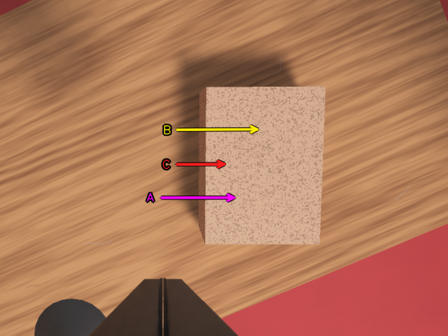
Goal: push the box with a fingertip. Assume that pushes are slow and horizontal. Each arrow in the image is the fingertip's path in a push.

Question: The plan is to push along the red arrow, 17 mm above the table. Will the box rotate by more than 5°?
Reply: No
